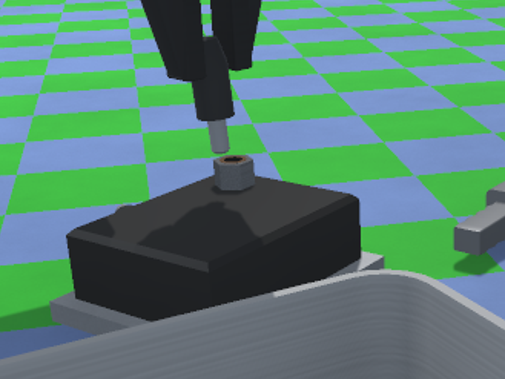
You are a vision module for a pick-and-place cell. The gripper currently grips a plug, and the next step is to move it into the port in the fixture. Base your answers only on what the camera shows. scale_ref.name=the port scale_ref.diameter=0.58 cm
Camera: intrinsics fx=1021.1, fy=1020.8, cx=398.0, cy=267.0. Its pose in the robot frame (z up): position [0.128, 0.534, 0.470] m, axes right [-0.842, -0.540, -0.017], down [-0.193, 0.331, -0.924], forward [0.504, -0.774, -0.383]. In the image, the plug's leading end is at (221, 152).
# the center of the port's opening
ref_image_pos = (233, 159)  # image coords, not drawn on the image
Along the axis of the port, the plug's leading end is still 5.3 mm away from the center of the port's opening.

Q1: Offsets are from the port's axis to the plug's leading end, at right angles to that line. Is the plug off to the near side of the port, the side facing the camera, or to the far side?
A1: near

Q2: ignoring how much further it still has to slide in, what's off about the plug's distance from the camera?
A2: it's too close

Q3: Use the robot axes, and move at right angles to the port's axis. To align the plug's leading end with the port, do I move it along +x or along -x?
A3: +x

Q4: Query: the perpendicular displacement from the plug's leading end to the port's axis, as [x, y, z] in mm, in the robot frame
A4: [4.1, -9.5, 0.0]

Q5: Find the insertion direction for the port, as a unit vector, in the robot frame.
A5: [0.00, 0.00, -1.00]

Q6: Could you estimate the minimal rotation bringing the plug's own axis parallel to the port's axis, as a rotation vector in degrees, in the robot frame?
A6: [2, -3, 0]

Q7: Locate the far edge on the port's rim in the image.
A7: (232, 157)

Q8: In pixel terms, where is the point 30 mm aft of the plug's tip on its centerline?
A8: (206, 51)

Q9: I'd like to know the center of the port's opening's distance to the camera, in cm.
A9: 32.3 cm

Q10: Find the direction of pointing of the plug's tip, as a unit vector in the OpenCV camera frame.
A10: [0.08, 0.92, 0.38]

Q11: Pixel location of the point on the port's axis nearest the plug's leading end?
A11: (231, 142)

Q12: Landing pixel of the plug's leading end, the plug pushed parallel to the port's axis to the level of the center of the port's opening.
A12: (222, 169)

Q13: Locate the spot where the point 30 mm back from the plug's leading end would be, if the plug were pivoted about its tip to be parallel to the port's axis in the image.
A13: (212, 51)

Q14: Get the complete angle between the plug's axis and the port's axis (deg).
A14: 3 degrees
